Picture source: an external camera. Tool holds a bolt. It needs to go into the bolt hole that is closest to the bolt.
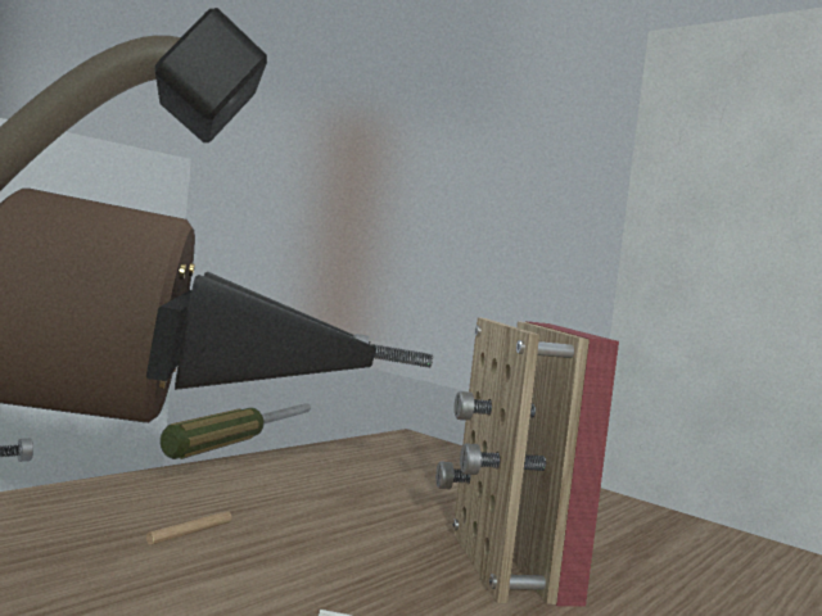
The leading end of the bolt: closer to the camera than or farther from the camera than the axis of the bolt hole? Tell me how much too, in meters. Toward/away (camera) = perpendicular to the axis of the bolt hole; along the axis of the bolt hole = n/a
0.0014 m farther

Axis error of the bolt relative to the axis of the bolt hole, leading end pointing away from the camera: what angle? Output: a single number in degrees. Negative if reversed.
2

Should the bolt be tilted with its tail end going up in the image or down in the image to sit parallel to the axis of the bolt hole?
Down

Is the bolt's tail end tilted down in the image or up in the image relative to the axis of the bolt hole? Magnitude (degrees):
4 degrees up

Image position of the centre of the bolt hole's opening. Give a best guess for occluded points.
[494, 366]

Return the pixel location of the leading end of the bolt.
[431, 360]

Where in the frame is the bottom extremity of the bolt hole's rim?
[493, 375]

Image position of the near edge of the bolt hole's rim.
[496, 366]

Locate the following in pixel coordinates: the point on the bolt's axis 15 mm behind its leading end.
[394, 354]

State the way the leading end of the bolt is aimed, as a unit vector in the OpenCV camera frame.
[0.96, 0.18, 0.22]

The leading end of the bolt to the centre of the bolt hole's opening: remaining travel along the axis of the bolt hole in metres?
0.0257 m

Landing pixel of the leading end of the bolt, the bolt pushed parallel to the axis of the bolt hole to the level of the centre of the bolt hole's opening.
[492, 366]

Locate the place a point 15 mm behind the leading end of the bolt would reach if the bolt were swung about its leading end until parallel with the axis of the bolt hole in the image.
[394, 357]

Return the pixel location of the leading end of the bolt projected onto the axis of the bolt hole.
[431, 361]
